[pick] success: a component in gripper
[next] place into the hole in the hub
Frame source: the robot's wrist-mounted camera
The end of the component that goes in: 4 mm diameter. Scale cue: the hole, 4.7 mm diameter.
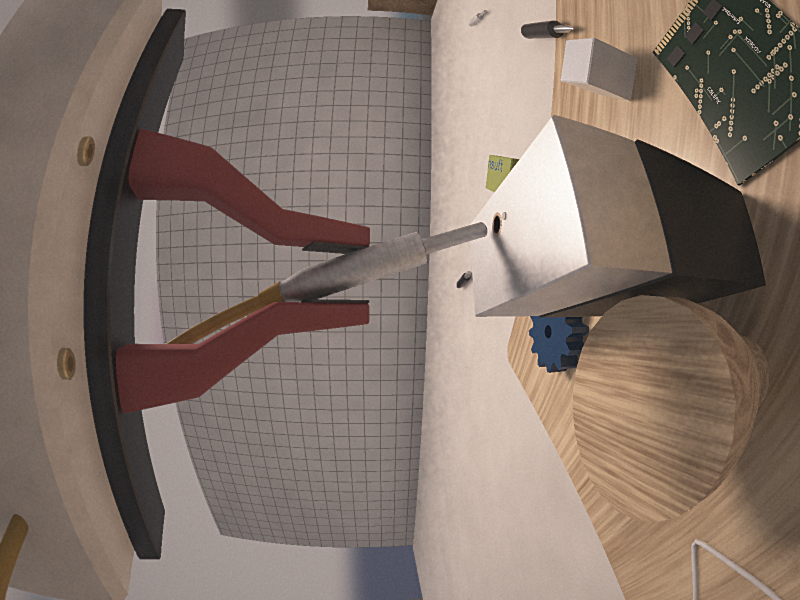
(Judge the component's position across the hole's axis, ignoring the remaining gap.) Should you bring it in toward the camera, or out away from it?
In toward the camera
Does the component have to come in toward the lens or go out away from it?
in
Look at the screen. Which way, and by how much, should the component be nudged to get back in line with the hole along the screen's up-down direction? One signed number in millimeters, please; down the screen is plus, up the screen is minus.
-1 mm
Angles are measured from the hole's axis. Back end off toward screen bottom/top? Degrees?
Toward screen bottom, 18°
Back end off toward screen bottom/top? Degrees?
Toward screen bottom, 18°
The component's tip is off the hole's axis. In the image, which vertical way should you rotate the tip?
Down
